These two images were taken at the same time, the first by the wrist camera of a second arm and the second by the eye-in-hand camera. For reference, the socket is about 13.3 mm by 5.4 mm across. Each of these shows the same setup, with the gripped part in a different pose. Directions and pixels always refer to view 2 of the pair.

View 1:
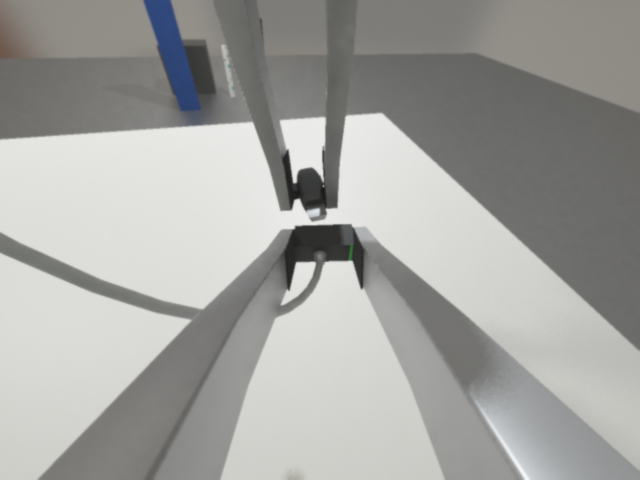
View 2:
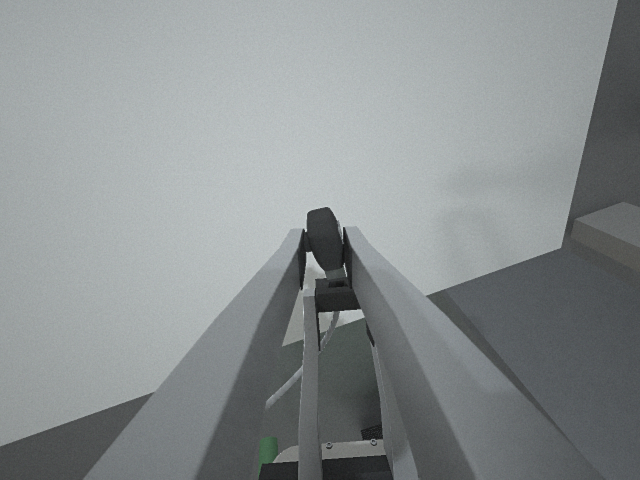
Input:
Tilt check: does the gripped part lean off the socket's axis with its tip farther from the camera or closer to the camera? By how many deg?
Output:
Farther, 0.7 degrees
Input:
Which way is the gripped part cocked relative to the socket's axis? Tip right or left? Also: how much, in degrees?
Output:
Right, 10.4 degrees
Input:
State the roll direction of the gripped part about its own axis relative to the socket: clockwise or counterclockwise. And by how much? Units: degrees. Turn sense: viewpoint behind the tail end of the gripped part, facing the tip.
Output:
Clockwise, 2.7 degrees
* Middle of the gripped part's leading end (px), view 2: (336, 275)

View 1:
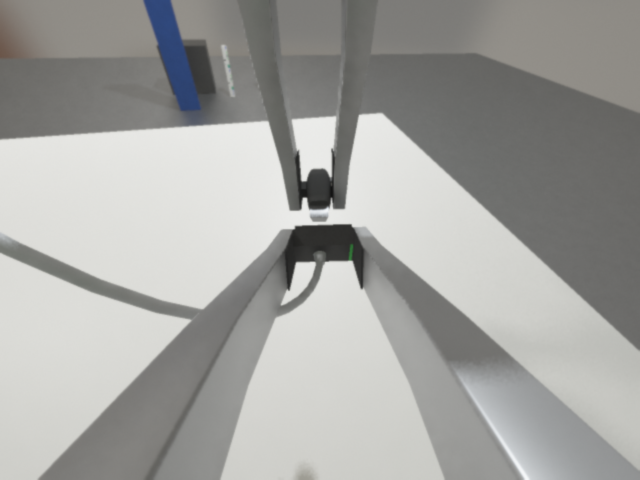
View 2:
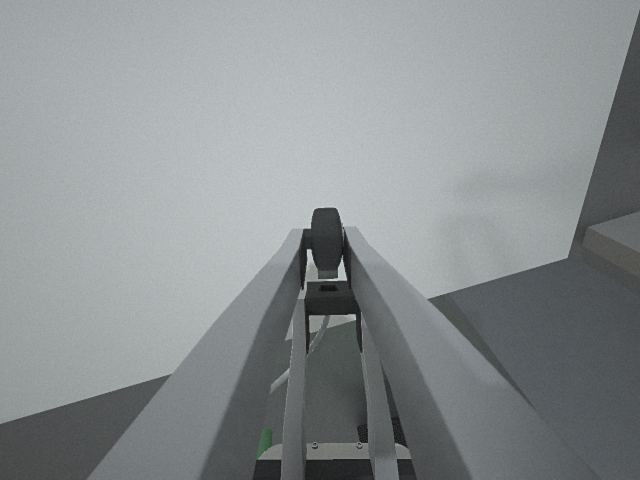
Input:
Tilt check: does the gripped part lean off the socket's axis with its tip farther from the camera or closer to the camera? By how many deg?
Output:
0.0 degrees
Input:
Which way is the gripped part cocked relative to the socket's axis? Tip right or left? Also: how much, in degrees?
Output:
0.0 degrees
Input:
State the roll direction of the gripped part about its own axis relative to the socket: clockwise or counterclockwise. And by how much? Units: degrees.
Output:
0.0 degrees
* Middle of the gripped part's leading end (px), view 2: (327, 276)

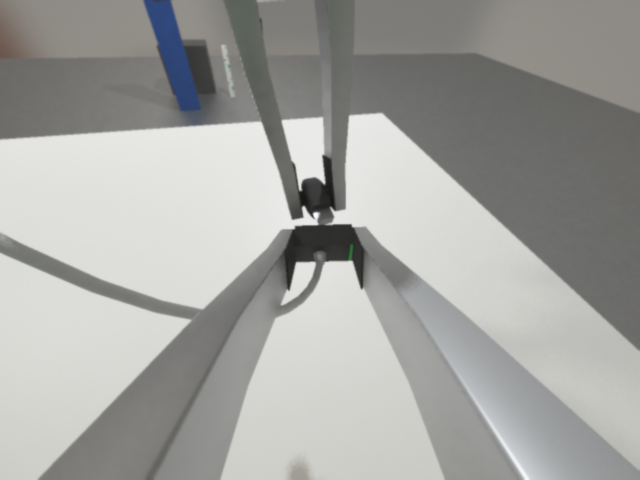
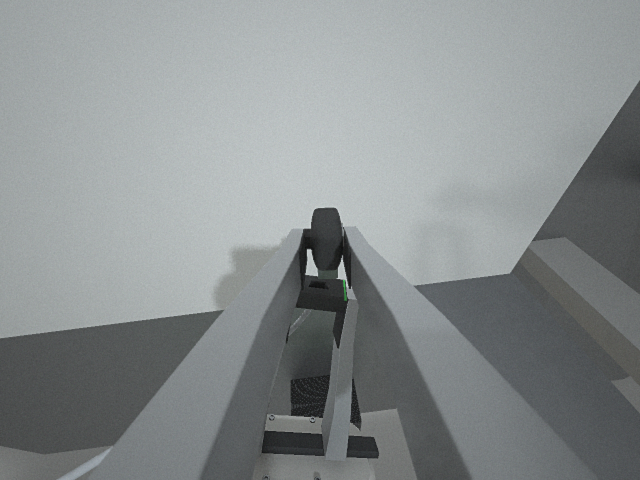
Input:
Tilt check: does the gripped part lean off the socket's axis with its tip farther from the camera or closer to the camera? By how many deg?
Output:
Closer, 3.7 degrees
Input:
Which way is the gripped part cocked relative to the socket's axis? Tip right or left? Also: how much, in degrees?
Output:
Right, 15.2 degrees
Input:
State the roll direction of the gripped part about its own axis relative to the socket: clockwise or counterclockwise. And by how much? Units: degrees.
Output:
0.0 degrees
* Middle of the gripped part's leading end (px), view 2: (327, 276)

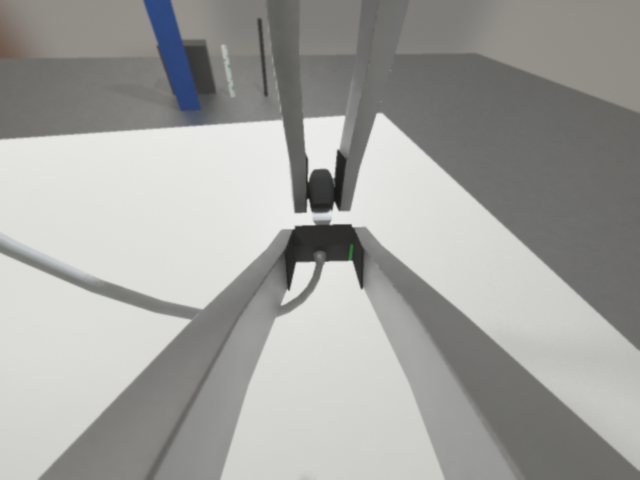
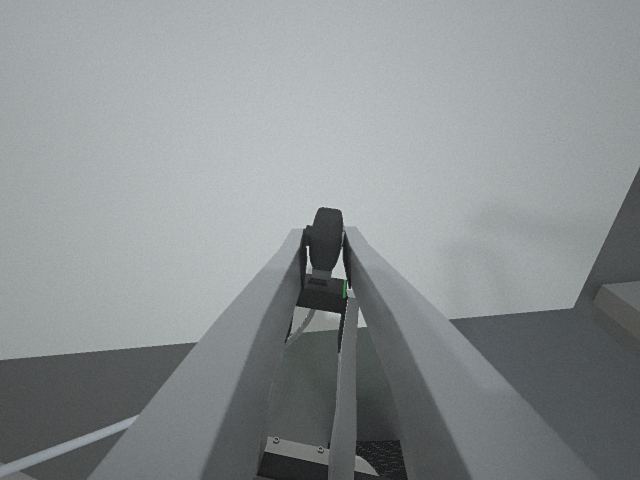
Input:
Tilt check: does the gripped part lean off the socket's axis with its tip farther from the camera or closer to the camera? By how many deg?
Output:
Farther, 1.6 degrees
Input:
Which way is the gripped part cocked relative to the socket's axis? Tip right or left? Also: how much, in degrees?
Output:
Right, 0.2 degrees
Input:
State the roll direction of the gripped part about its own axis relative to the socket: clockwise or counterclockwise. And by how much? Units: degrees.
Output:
Clockwise, 0.3 degrees
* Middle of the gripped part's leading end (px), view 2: (321, 276)

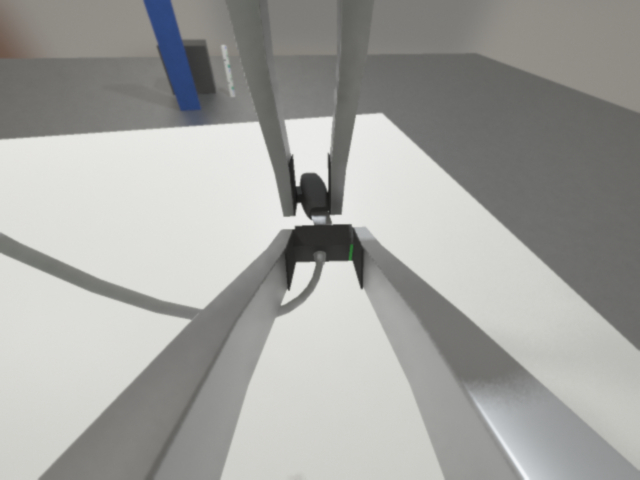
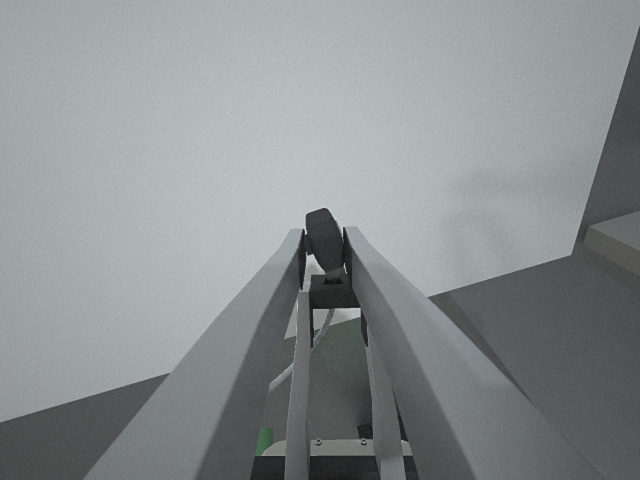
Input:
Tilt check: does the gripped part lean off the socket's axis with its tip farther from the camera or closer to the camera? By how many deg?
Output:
Farther, 2.7 degrees
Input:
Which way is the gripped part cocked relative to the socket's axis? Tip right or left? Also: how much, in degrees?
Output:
Right, 11.6 degrees
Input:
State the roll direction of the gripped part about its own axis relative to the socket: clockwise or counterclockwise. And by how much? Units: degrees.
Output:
Counterclockwise, 11.0 degrees
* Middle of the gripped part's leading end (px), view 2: (336, 275)

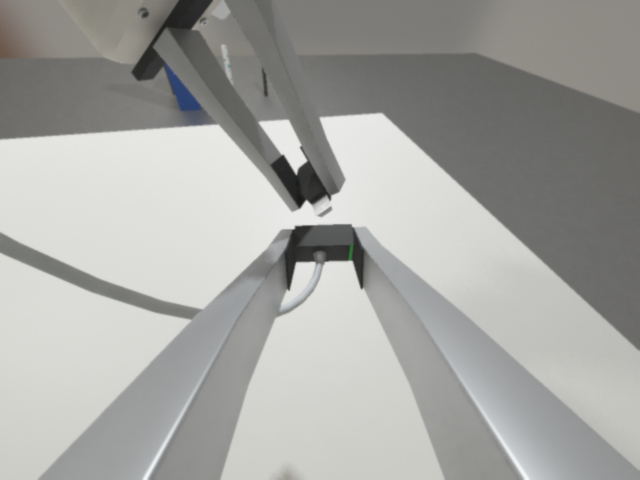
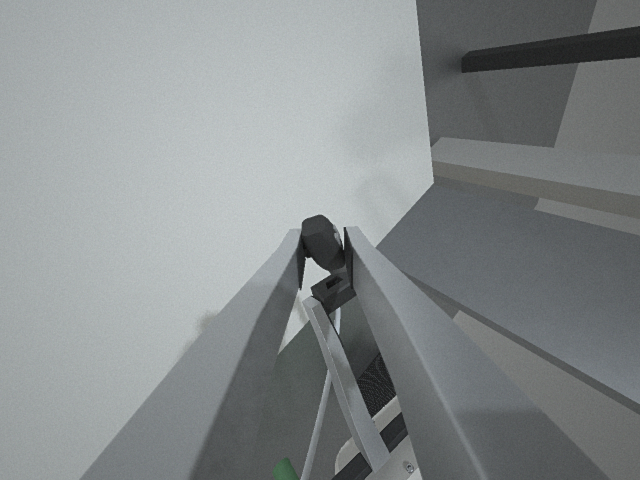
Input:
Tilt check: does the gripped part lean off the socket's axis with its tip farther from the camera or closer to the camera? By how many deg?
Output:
Farther, 8.4 degrees
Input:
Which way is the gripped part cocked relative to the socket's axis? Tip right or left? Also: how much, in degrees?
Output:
Right, 12.9 degrees
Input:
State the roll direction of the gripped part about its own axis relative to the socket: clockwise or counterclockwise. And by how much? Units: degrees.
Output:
Clockwise, 32.8 degrees
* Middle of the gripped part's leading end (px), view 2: (340, 270)
